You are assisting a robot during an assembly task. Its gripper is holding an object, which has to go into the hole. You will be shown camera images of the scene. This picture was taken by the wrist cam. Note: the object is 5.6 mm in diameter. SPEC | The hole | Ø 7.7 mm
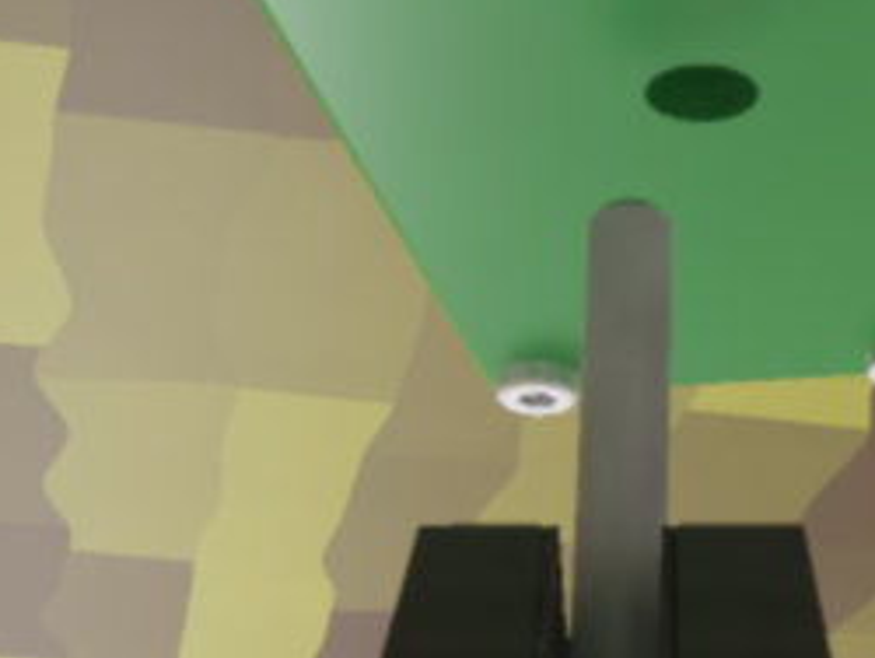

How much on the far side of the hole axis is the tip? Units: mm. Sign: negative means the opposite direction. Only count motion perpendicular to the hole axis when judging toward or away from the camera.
4
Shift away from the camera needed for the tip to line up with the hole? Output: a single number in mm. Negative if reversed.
-4
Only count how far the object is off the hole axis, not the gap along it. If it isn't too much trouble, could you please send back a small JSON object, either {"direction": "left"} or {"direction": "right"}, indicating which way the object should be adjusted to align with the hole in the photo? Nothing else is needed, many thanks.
{"direction": "right"}
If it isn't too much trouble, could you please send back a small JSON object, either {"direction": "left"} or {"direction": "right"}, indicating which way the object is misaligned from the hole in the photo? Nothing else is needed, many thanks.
{"direction": "left"}
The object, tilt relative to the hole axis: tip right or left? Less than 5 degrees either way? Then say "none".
none
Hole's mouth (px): (701, 93)
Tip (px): (631, 210)
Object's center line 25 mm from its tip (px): (618, 603)
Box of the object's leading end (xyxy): [603, 198, 658, 223]
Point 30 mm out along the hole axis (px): (706, 551)
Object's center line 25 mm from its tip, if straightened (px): (625, 602)
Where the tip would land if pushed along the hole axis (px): (632, 119)
